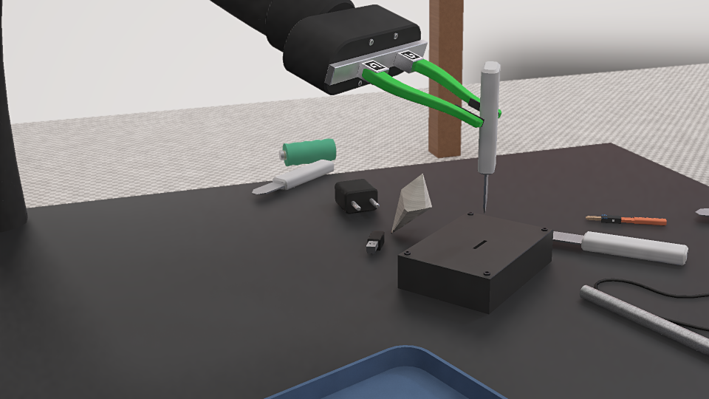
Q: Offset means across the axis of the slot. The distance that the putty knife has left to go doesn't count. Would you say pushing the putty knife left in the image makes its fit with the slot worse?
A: No
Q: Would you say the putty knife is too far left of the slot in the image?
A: No
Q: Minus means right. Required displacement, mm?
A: 3.1 mm
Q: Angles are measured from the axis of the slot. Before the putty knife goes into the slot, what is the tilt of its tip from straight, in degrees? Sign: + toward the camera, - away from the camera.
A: -10°
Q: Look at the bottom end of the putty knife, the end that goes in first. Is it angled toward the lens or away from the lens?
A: away
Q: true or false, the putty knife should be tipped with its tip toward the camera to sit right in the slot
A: true
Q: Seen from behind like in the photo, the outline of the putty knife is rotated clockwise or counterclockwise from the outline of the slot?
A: counterclockwise
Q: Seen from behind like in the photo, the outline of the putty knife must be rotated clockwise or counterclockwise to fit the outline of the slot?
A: clockwise
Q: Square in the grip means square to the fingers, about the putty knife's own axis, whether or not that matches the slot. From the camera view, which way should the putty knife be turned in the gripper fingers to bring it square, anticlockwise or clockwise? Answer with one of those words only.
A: clockwise
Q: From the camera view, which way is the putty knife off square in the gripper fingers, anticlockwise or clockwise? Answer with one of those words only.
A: anticlockwise
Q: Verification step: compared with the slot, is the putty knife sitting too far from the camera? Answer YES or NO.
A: YES
